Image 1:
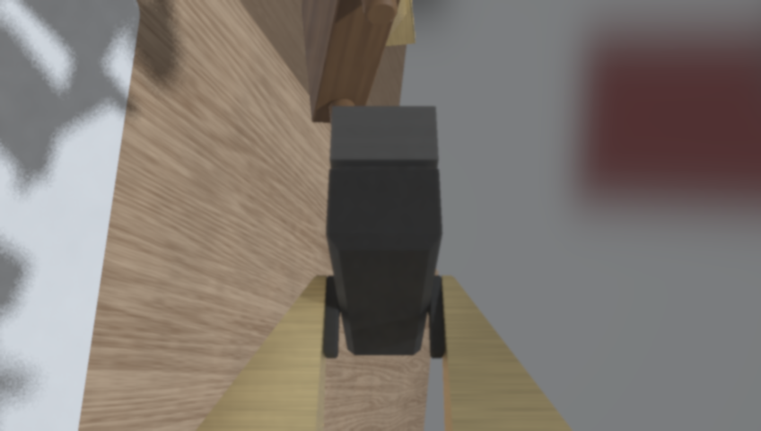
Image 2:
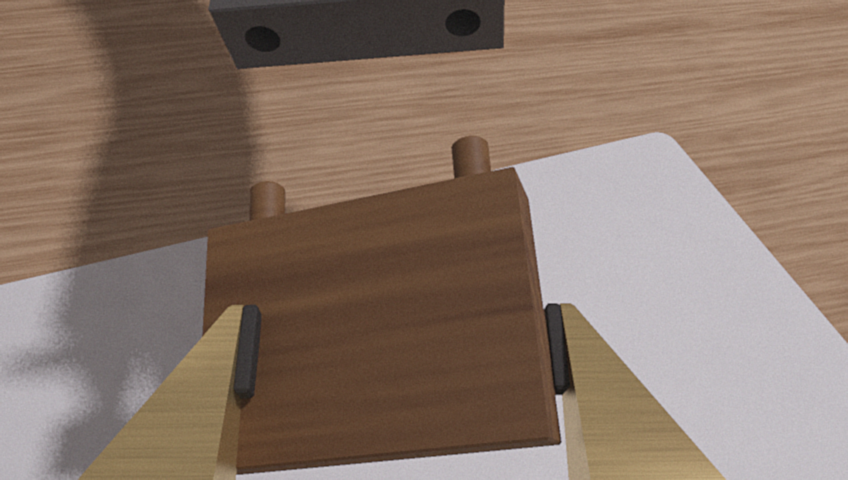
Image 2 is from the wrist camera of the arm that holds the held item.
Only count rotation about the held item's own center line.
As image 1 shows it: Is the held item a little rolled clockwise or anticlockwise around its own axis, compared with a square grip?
clockwise
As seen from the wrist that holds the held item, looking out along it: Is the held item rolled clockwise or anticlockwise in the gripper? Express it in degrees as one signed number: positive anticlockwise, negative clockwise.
+20
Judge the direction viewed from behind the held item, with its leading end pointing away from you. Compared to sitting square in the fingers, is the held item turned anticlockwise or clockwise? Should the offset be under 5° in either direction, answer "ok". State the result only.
anticlockwise
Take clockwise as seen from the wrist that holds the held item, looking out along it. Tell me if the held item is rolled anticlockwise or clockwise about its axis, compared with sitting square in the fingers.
anticlockwise
